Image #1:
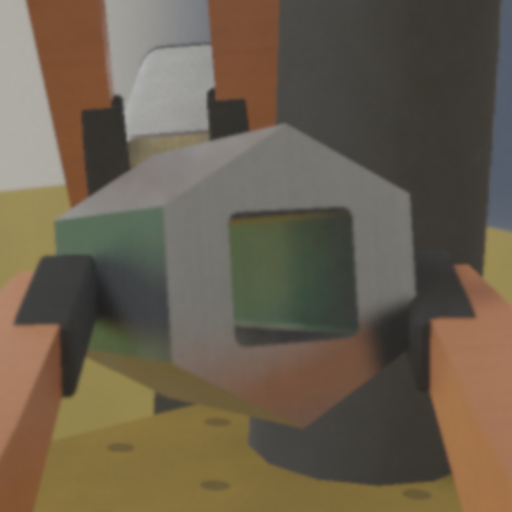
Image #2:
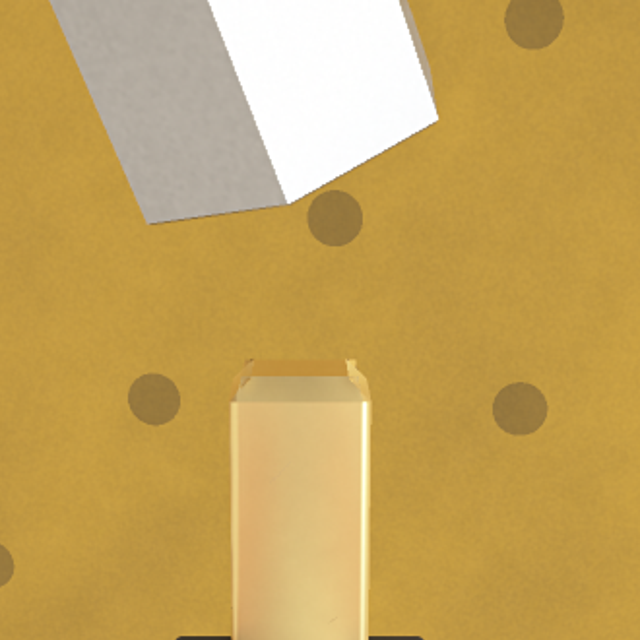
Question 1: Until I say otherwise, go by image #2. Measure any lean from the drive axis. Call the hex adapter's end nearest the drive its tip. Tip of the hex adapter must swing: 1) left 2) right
1
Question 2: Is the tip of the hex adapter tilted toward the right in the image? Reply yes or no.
yes
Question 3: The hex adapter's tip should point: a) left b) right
a
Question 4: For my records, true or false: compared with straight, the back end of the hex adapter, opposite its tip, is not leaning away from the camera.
True
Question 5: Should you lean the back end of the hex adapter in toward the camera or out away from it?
away
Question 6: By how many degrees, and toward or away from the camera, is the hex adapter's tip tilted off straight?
14 degrees, away from the camera.
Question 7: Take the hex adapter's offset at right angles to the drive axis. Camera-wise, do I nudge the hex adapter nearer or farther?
farther
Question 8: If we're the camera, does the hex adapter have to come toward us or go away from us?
away from us
